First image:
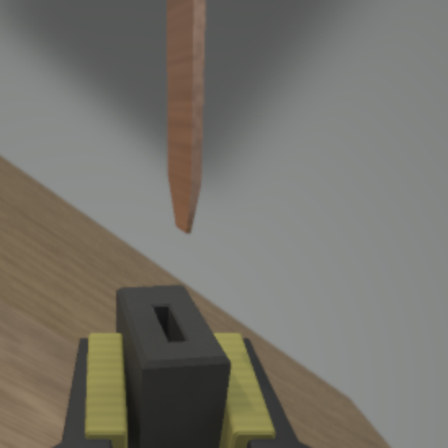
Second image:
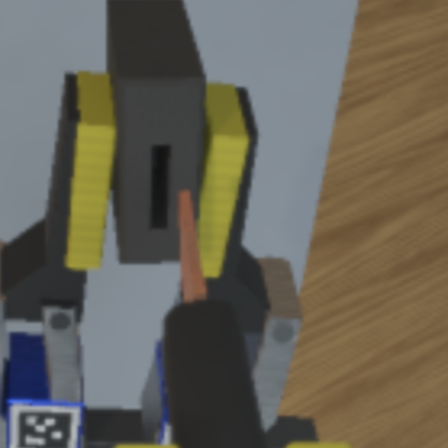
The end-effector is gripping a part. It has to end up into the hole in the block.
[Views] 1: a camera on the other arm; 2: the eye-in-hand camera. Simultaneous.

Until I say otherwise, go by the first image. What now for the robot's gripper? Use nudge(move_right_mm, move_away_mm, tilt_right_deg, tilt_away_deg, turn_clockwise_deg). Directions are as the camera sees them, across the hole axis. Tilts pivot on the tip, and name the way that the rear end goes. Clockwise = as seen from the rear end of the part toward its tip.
nudge(-1.5, -3.4, 4, -4, 3)
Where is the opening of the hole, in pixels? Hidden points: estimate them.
x=169, y=321
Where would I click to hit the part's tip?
x=183, y=229
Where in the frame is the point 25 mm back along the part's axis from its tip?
x=184, y=58
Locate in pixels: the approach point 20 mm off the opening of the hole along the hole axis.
x=175, y=209
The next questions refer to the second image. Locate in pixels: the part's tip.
x=182, y=214
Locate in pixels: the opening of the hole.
x=160, y=189
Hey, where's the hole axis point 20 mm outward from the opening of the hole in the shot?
x=170, y=244
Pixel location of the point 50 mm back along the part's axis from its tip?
x=203, y=361
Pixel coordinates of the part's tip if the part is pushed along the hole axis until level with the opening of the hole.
x=173, y=173
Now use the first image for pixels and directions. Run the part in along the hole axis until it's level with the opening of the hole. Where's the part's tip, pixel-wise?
x=177, y=314
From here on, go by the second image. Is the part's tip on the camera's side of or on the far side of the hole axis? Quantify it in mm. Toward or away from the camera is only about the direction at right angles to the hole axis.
camera's side, 2 mm
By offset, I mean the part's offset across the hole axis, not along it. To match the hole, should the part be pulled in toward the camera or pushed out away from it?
Pushed out
